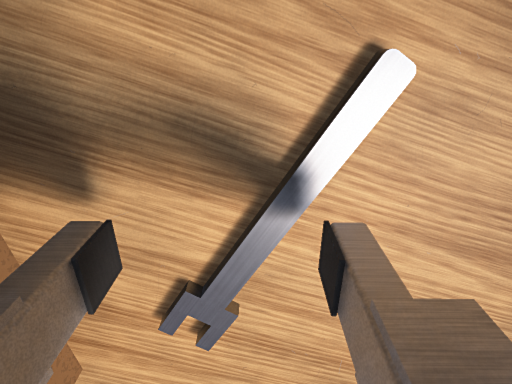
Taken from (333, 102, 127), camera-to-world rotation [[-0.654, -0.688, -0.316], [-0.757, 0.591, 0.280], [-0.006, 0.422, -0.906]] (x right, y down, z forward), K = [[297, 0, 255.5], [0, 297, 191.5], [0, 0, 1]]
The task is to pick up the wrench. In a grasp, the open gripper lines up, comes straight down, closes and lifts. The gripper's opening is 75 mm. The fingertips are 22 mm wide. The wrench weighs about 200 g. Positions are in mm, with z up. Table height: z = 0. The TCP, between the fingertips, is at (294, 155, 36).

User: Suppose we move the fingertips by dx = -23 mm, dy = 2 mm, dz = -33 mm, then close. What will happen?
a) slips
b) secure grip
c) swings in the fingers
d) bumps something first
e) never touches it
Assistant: b
